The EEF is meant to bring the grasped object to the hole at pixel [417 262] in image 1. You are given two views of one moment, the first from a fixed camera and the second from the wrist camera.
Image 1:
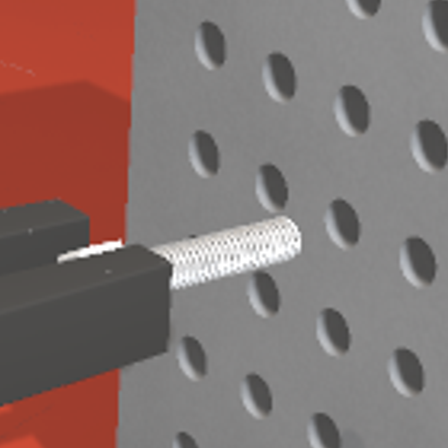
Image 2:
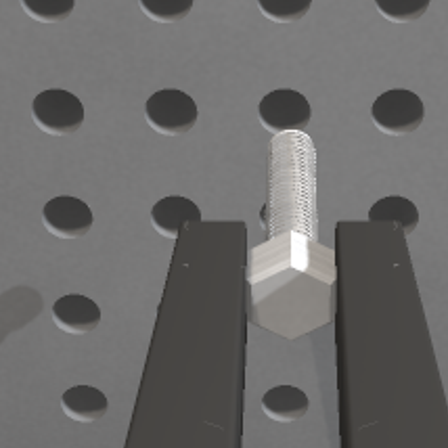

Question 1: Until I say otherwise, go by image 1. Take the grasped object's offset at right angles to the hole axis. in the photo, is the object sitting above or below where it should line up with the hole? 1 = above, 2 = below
1
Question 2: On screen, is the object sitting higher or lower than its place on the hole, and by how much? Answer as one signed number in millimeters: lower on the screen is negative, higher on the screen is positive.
+6.1 mm
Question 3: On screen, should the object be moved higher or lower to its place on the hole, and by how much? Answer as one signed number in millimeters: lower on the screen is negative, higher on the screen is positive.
-6.1 mm
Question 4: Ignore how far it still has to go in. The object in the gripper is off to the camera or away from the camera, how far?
Away from the camera, 10.0 mm.
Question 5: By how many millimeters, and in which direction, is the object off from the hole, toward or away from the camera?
10.0 mm away from the camera
